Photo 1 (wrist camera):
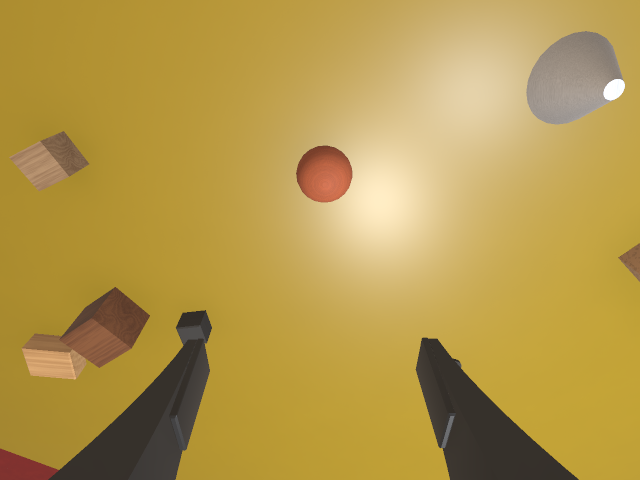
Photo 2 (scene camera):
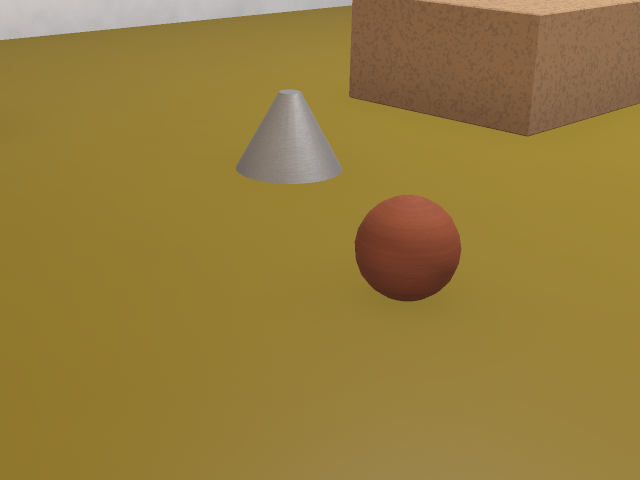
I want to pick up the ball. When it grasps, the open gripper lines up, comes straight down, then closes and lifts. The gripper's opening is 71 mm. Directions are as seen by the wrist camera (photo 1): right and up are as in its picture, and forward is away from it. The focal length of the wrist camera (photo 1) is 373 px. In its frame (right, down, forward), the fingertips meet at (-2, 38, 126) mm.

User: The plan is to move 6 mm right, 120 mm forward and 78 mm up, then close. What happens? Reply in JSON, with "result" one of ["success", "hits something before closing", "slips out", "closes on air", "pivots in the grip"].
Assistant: {"result": "success"}
